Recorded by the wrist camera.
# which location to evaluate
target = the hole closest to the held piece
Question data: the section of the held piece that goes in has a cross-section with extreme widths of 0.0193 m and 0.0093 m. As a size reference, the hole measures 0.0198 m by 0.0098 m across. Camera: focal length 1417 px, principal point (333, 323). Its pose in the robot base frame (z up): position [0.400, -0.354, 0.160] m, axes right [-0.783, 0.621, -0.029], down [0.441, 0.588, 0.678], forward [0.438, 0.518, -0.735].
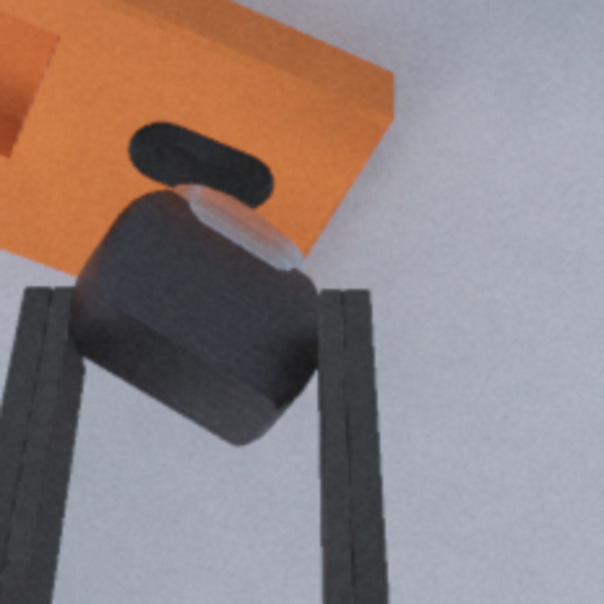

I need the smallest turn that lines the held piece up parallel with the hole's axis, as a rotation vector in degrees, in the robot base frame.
[-10, -2, 0]
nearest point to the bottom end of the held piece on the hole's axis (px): (191, 230)
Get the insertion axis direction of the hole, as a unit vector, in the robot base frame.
[0.00, 0.00, -1.00]
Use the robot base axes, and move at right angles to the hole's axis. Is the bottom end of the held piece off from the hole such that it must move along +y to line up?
no
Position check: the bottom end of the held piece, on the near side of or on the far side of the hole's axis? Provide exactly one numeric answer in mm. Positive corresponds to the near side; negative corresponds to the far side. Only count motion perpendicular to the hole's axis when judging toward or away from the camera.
3.0
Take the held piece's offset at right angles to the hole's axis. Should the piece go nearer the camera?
No
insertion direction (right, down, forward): [0.03, -0.68, 0.73]
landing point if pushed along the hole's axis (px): (248, 155)
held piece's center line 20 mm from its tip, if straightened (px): (226, 330)
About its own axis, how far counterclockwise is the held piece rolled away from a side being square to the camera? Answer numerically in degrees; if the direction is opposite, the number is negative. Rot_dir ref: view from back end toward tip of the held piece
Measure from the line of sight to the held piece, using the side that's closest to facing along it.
-12
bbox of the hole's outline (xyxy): [128, 121, 273, 211]
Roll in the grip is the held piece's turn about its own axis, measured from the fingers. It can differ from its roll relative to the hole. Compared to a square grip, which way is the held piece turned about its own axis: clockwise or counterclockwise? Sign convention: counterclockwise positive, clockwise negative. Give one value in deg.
-31
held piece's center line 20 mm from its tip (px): (202, 312)
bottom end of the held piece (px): (240, 218)
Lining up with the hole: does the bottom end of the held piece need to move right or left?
left
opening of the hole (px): (201, 167)
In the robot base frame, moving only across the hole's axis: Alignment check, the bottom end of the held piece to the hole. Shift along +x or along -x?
+x
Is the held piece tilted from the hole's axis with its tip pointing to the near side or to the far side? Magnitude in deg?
5° to the far side
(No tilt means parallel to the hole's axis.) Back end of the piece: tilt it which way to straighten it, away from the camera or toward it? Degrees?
Away from the camera, 5°
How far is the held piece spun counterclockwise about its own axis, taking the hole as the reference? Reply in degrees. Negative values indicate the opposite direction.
-6
